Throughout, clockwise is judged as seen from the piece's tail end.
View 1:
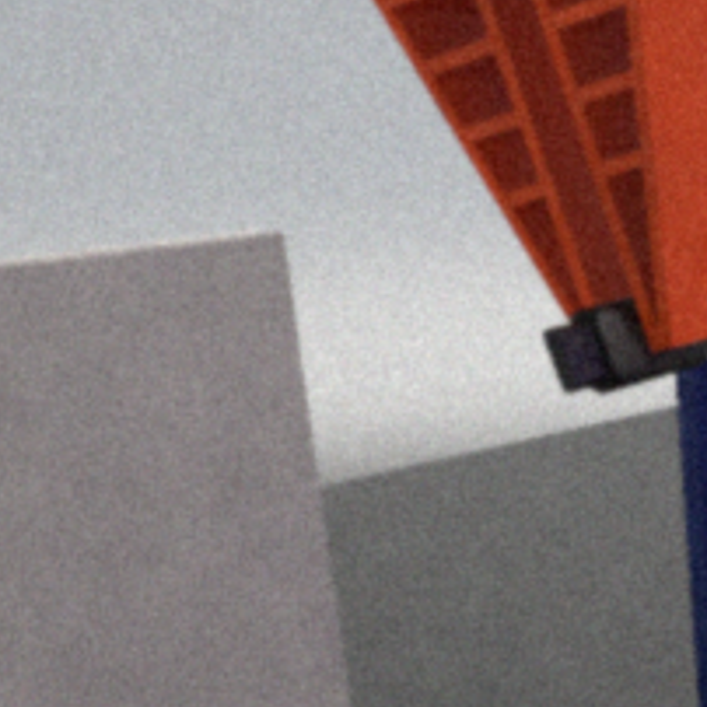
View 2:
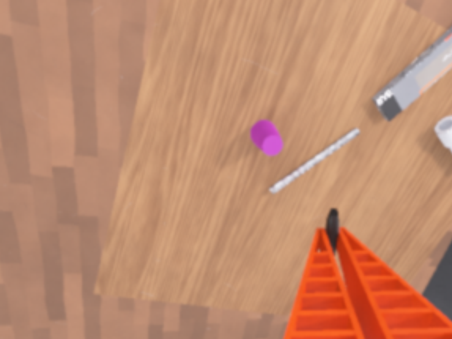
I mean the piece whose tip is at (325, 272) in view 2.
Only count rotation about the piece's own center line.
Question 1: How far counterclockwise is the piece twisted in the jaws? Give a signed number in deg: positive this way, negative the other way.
-6
